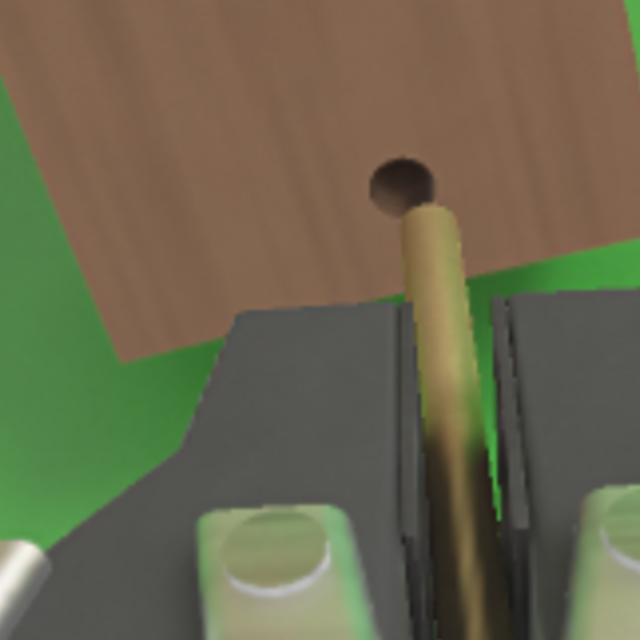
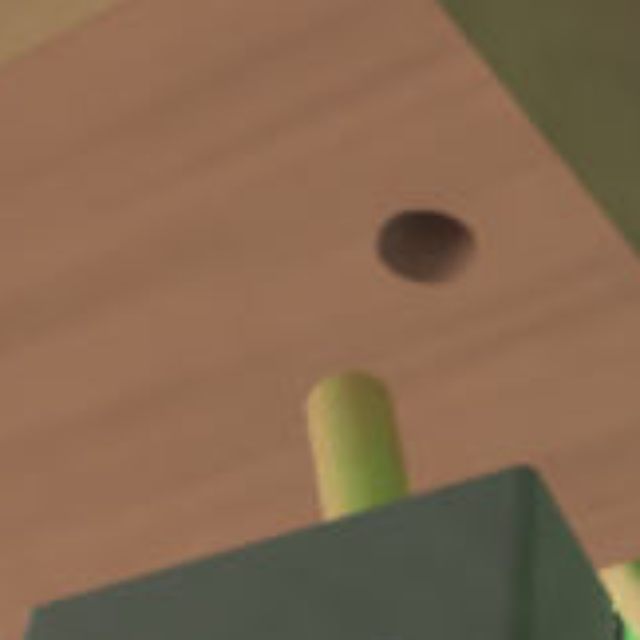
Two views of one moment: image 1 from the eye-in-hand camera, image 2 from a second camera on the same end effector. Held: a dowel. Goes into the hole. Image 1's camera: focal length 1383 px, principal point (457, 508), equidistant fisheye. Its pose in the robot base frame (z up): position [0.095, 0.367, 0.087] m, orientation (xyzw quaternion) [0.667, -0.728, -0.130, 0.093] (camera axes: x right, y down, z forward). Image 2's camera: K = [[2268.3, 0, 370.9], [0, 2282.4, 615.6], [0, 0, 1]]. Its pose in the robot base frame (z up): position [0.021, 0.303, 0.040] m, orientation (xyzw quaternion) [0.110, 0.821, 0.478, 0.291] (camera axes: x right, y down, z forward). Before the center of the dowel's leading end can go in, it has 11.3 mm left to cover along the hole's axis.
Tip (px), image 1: (428, 227)
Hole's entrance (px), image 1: (402, 188)
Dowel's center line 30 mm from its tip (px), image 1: (470, 589)
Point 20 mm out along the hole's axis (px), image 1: (404, 313)
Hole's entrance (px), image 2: (427, 247)
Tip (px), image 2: (349, 405)
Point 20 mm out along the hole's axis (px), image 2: (382, 572)
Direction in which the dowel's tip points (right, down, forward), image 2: [-0.13, -0.71, 0.69]
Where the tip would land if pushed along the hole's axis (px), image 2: (377, 230)
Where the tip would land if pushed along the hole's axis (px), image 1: (424, 164)
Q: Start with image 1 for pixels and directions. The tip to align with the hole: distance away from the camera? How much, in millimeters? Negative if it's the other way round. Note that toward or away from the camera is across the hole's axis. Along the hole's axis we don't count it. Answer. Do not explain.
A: 2
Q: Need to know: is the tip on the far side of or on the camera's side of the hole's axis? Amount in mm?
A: Camera's side, 2 mm
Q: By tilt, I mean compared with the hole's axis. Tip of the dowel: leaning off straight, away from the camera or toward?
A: Toward
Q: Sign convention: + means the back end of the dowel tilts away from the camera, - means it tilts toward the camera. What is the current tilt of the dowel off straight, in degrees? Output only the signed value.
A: +16.0
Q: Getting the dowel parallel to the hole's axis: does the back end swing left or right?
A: Left
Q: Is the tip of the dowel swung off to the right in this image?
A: No.
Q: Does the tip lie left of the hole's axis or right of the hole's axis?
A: Right
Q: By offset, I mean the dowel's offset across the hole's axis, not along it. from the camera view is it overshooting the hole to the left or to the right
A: to the right
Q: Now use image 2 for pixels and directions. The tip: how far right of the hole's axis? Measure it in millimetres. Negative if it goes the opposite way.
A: -3
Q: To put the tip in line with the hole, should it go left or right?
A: Right
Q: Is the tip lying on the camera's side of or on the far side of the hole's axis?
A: Camera's side
